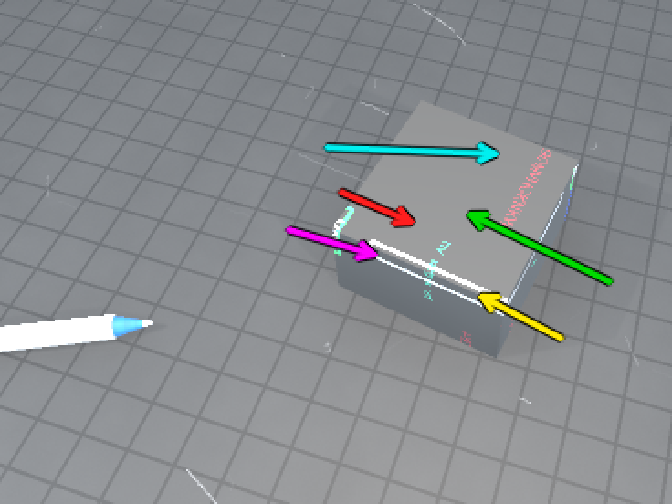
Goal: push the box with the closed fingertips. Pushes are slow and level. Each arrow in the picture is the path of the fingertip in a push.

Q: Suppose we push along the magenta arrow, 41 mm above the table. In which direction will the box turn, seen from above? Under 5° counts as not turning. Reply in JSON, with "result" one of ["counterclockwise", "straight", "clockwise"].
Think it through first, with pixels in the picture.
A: The push goes from [289, 229] to [373, 254].
In the picture, it goes mostly right.
The center of mass is at [457, 223]. Projected to the push's height, it's at [458, 201].
The push's line passes below the center of mass.
Pushing right, below the center of mass, turns it counterclockwise.
Answer: {"result": "counterclockwise"}
